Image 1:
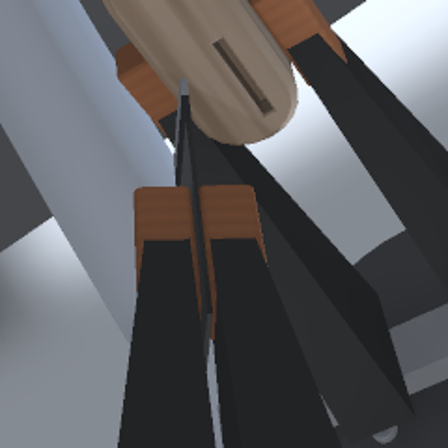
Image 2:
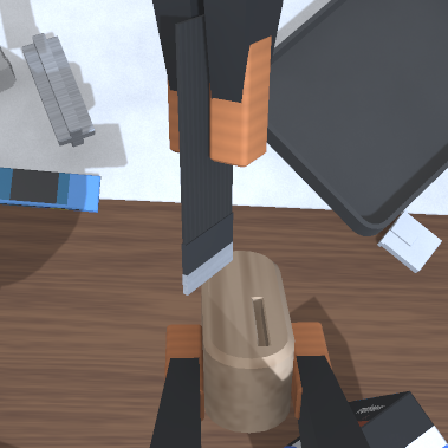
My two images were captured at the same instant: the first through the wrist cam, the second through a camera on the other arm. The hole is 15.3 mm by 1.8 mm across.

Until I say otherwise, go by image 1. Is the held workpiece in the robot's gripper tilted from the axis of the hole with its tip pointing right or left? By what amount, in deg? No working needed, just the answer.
0.0°

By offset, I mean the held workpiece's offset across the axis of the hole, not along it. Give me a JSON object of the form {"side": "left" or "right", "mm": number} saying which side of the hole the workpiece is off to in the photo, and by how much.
{"side": "left", "mm": 10.0}

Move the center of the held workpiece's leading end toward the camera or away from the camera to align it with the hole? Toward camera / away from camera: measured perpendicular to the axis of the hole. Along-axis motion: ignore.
toward

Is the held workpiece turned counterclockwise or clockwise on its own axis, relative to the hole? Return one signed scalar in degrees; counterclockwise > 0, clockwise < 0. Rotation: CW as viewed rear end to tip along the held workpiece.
-35.5
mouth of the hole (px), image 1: (243, 78)
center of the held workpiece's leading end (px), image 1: (180, 120)
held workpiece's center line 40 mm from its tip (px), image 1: (201, 324)
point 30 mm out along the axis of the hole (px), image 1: (268, 208)
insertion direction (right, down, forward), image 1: [-0.01, -0.58, 0.81]
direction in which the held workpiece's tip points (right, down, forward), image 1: [-0.01, -0.59, 0.81]
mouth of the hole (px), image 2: (260, 320)
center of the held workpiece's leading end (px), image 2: (208, 276)
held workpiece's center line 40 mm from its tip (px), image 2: (206, 51)
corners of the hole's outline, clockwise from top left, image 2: (252, 297), (261, 297), (269, 345), (259, 345)
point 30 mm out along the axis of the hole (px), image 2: (267, 167)
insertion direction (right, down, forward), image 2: [0.00, 0.84, 0.55]
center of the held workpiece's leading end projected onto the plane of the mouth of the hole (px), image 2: (209, 310)
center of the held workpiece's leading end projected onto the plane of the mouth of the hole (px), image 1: (177, 91)

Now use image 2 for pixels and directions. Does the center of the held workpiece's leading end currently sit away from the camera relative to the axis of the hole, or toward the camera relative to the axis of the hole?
away
